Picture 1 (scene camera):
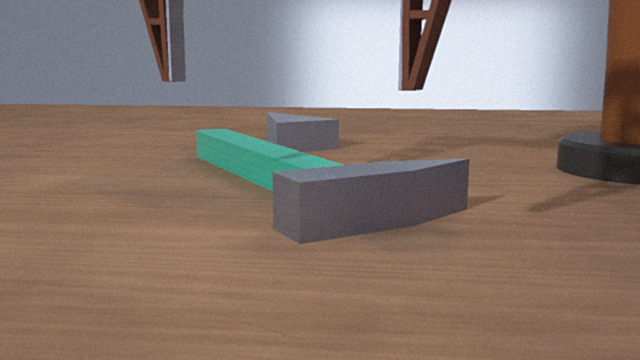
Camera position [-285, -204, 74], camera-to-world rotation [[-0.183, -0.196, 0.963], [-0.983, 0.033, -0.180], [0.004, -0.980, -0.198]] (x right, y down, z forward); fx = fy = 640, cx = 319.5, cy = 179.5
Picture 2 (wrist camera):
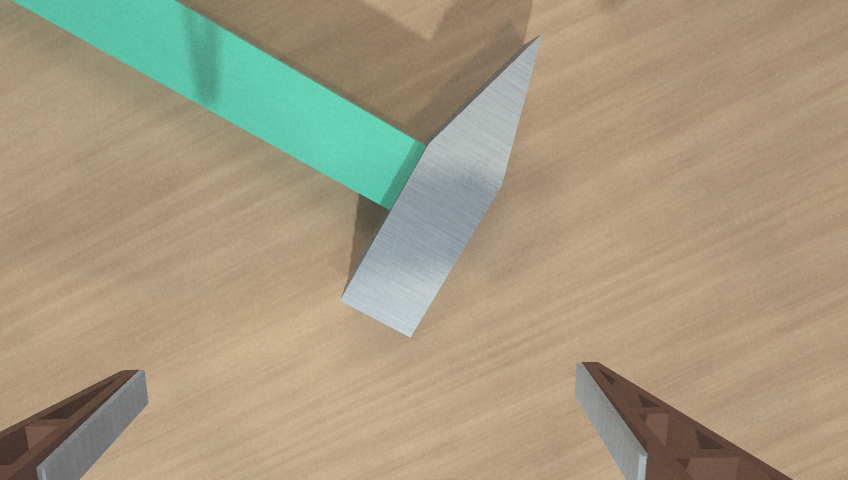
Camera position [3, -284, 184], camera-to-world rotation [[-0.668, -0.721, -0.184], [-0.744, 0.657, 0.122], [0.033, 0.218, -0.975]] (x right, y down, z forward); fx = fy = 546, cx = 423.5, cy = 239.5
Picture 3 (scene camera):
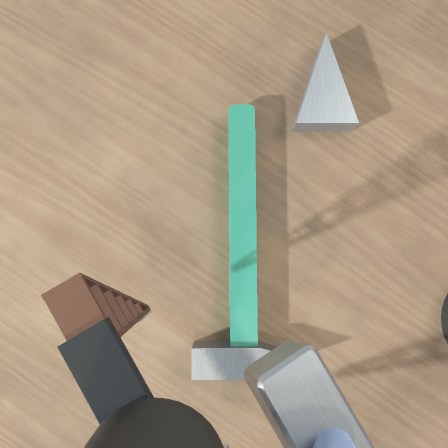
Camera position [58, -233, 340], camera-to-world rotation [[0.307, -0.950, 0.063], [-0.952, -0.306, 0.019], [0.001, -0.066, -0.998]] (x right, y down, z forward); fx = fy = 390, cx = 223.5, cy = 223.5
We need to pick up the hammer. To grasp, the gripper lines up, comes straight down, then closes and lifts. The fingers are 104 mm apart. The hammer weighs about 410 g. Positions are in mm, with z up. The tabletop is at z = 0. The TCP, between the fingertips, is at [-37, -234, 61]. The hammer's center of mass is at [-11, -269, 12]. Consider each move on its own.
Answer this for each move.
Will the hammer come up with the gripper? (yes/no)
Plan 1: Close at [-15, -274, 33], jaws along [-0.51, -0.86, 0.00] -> no
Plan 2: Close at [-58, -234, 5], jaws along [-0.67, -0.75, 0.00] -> no
